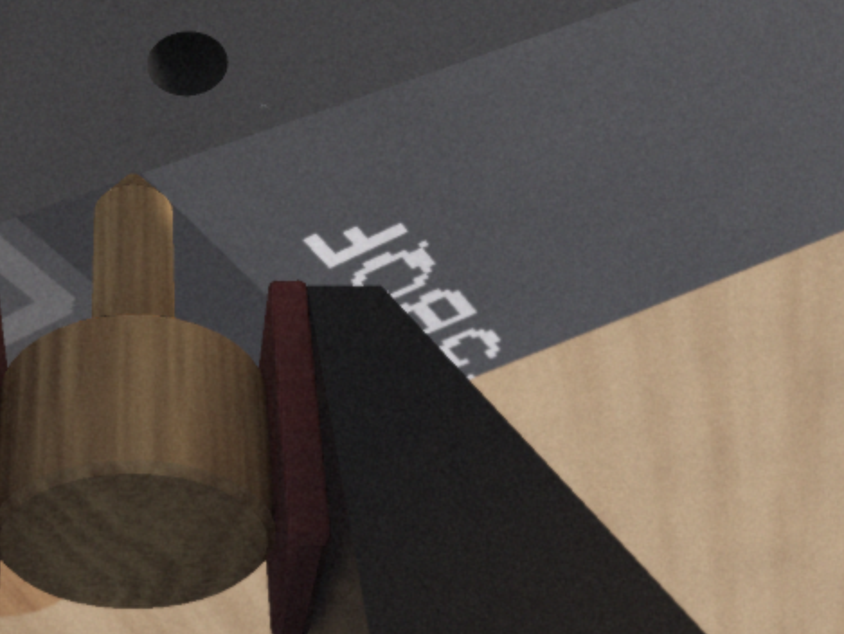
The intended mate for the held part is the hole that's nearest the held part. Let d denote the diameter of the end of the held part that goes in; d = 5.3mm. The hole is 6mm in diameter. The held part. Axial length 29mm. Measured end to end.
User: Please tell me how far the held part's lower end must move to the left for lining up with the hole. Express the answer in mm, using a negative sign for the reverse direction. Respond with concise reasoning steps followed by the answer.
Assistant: Tip at (133, 179), hole at (187, 64)
Gap along the axis ≈ 11.6 mm
Pushed straight in, it lands at (133, 68)
Its miss has a component of 54.2 px to the left
Scale that way ≈ 13.59 px/mm
Offset = 54.2 / 13.59 = 4.0 mm
=> -4.0

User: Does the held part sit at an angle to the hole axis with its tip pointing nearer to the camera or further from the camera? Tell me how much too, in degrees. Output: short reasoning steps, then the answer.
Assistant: If it were straight, the held part would be seen about 44° from end-on
It's seen about 44° from end-on
Its back end leans 44 - 44 = 0°
=> 0°

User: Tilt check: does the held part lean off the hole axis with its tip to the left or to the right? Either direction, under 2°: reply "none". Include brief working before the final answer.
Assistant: Tip at (133, 179)
20 mm back along its center line: (133, 417)
If it were straight, that would be at (133, 417)
The difference has a component of 0.1 px to the right
At about 16.75 px/mm, that's 0.1 / 16.75 = 0.0 mm
Its back end leans asin(0.0 / 20) = 0° that way
=> none

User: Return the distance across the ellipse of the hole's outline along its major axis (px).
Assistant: 81 px

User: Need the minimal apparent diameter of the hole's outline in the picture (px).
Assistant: 64 px

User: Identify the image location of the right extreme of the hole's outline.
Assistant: (228, 63)

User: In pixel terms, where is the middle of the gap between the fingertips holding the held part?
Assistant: (133, 338)

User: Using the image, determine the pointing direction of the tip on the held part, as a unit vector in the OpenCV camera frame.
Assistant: [0.00, -0.81, 0.59]

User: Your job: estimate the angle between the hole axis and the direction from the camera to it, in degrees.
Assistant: 40°
